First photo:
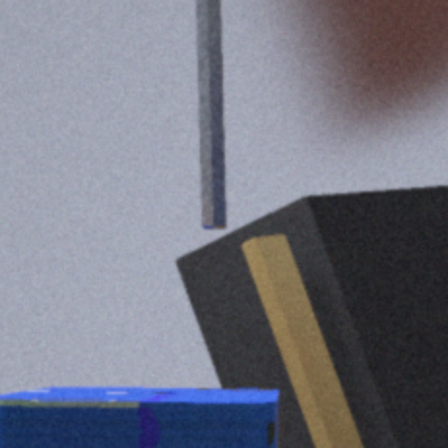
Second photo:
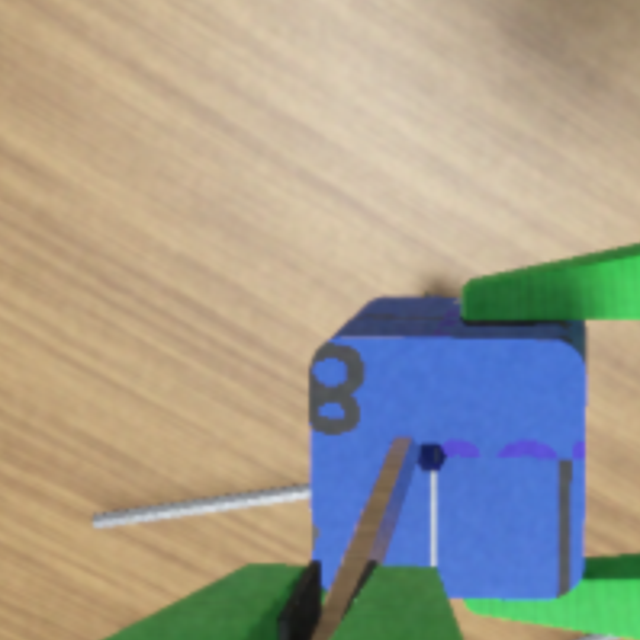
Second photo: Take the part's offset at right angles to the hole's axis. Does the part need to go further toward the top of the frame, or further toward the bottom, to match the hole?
Further toward the bottom
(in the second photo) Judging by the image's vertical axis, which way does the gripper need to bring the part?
Down
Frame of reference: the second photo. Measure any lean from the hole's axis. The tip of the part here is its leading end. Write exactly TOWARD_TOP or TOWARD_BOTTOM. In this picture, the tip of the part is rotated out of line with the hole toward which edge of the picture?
TOWARD_TOP
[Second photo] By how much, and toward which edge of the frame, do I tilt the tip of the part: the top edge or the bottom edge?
2.1° toward the bottom edge
